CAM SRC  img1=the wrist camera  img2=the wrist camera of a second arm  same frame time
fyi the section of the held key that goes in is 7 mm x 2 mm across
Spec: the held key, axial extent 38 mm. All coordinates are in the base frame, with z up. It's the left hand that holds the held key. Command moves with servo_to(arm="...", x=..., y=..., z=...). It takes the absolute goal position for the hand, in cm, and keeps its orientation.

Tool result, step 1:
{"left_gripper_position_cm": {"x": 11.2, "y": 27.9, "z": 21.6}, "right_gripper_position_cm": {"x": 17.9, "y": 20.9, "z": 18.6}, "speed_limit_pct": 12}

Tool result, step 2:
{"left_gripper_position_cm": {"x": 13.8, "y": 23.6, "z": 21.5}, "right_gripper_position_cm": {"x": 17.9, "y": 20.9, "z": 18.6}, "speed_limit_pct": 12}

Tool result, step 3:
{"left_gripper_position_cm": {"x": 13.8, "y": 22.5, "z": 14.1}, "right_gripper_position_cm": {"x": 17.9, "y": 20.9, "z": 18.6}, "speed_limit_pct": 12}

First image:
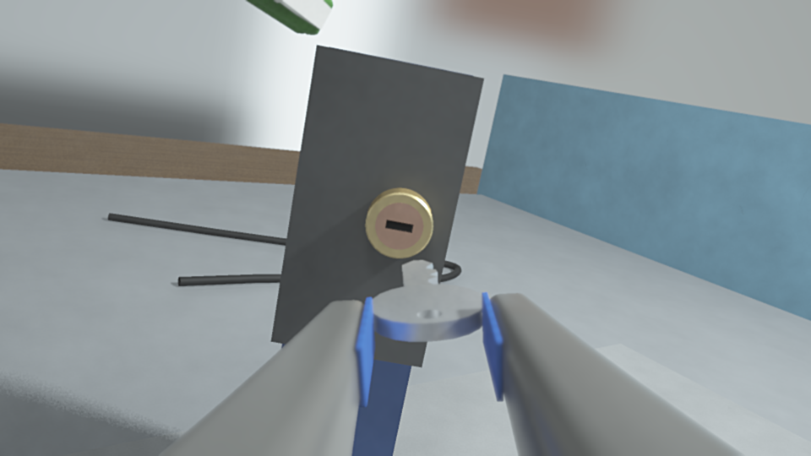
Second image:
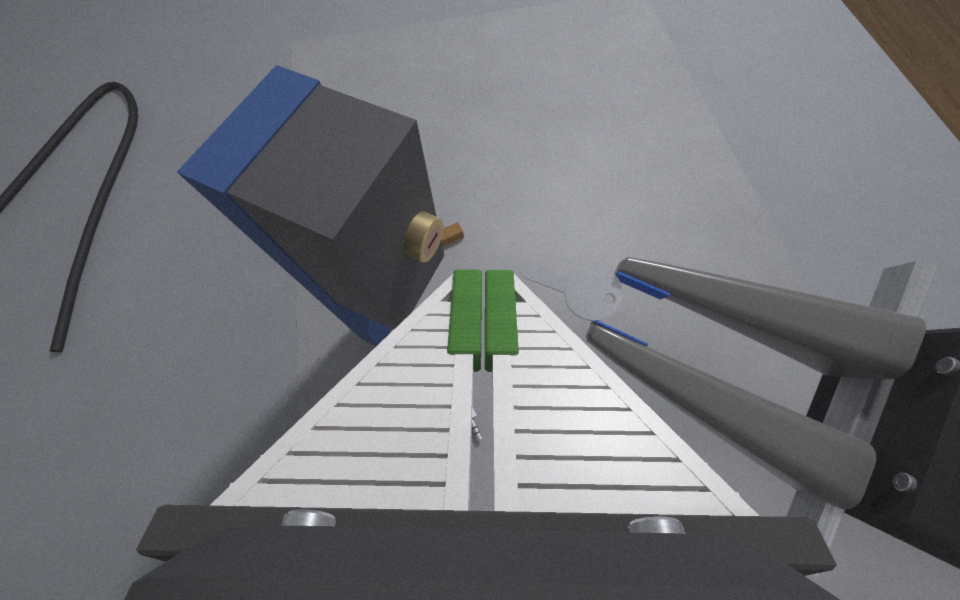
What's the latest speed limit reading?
12%
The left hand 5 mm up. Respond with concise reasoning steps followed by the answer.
Now at {"x": 13.8, "y": 22.5, "z": 14.1}
Move by {"x": 0.0, "y": 0.0, "z": 0.5}
x: 13.8 + 0.0 = 13.8
y: 22.5 + 0.0 = 22.5
z: 14.1 + 0.5 = 14.6
Final answer: servo_to(arm="left", x=13.8, y=22.5, z=14.6)
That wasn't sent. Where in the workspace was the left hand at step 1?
{"x": 11.2, "y": 27.9, "z": 21.6}
